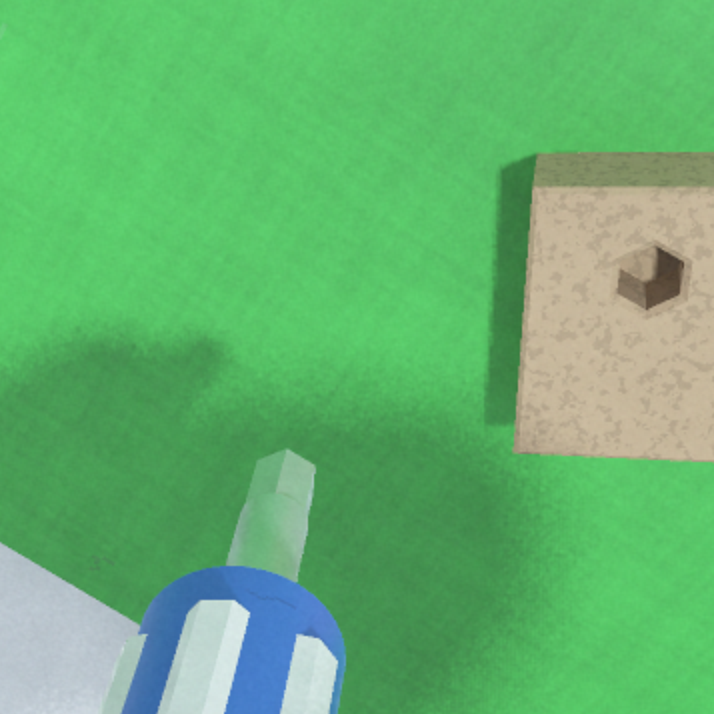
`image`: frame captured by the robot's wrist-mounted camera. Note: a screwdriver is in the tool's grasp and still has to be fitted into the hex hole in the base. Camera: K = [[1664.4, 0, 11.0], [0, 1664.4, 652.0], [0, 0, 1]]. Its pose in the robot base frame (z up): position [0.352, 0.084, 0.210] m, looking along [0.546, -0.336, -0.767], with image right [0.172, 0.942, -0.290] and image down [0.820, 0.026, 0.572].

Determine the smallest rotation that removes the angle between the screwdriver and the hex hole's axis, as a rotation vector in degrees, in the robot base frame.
[2, -1, 0]
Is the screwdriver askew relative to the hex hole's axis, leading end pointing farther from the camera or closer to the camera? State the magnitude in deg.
closer, 1°
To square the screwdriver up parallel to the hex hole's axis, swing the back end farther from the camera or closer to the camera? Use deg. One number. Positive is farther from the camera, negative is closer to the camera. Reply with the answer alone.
-1
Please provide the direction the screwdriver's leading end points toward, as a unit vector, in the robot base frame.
[-0.02, -0.03, -1.00]
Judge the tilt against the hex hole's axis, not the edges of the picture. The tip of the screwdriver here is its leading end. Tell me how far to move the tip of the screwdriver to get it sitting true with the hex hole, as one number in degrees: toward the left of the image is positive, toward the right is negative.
-2°
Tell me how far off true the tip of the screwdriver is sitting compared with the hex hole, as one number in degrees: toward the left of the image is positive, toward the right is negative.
2°
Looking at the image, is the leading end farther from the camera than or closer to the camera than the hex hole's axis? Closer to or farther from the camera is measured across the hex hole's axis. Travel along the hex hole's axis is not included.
farther
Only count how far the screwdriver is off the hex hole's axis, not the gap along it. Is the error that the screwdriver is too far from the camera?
Yes
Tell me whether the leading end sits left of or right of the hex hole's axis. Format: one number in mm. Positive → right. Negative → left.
-36
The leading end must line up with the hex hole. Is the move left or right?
right
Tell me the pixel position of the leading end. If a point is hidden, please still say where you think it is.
[285, 475]
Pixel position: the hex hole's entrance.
[650, 280]
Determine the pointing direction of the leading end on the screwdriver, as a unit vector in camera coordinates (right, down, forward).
[0.26, -0.59, 0.77]
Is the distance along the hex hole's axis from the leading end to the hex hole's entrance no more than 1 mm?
no
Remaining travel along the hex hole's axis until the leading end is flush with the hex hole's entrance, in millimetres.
35 mm
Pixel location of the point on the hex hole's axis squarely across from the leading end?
[652, 418]
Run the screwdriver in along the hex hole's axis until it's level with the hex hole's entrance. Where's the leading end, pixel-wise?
[330, 340]
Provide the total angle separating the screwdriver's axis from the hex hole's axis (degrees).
2°
